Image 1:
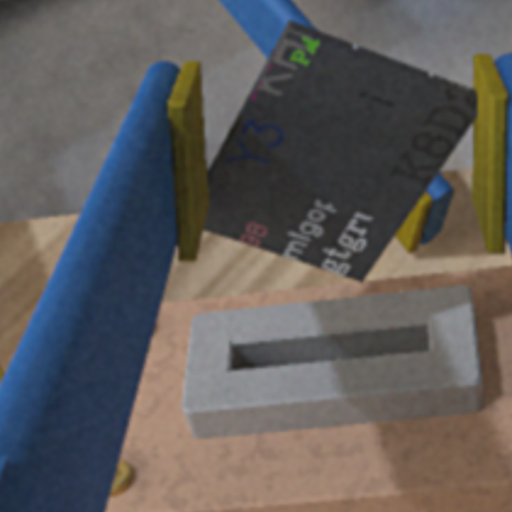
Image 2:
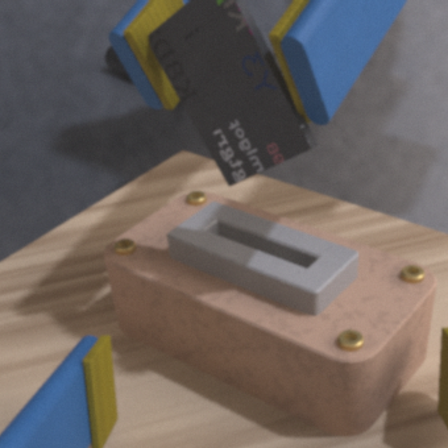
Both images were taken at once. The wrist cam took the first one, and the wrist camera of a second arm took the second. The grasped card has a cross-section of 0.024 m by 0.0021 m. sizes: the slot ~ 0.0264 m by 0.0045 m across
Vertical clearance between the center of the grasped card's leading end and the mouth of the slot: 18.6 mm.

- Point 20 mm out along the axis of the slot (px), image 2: [255, 154]

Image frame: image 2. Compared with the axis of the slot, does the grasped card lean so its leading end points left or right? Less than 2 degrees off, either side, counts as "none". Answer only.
Right

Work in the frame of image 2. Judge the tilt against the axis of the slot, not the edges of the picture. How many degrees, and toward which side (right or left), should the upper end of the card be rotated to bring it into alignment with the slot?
27° to the right
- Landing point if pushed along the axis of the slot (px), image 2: [273, 248]
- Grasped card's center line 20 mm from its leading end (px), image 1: [343, 137]

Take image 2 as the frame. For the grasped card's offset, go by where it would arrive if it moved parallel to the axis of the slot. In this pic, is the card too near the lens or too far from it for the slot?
Too near
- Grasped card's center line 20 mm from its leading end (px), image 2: [218, 69]
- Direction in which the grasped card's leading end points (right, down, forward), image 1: [-0.41, 0.71, 0.57]
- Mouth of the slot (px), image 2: [260, 242]
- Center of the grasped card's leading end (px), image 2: [271, 167]

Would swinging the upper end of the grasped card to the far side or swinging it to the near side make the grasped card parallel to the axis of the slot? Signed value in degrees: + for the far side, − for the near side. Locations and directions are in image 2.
-22

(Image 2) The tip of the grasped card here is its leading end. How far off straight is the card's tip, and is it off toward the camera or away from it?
22°, toward the camera
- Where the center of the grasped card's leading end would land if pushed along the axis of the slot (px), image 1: [301, 346]
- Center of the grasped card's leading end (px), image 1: [274, 248]

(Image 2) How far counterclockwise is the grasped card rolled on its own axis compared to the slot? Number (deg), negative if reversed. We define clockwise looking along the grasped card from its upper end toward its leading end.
0
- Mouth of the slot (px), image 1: [329, 345]
